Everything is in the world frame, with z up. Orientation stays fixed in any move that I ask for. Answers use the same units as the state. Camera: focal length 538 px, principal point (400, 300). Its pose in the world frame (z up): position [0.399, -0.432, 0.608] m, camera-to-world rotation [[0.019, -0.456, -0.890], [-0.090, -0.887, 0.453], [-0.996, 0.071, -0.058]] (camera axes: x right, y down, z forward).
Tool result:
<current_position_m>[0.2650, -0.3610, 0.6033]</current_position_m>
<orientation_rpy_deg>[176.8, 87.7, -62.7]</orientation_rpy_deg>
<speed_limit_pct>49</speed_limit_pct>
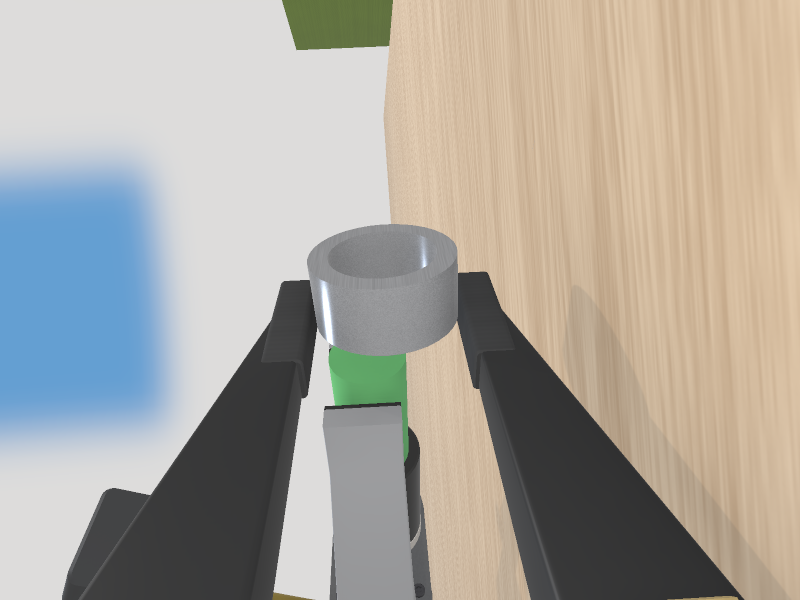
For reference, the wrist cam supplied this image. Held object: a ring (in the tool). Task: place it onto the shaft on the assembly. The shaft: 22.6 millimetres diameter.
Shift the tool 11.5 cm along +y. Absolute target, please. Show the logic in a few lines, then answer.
Now at [0.2650, -0.3610, 0.6033]
Move by [0.0000, 0.1150, 0.0000]
x: 0.2650 + 0.0000 = 0.2650
y: -0.3610 + 0.1150 = -0.2460
z: 0.6033 + 0.0000 = 0.6033
Answer: [0.2650, -0.2460, 0.6033]
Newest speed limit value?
49%
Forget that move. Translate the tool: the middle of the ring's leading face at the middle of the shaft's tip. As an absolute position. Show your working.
Now at [0.2650, -0.3610, 0.6033]
Move by [-0.0150, -0.0054, 0.0064]
x: 0.2650 - 0.0150 = 0.2500
y: -0.3610 - 0.0054 = -0.3664
z: 0.6033 + 0.0064 = 0.6097
Answer: [0.2500, -0.3664, 0.6097]
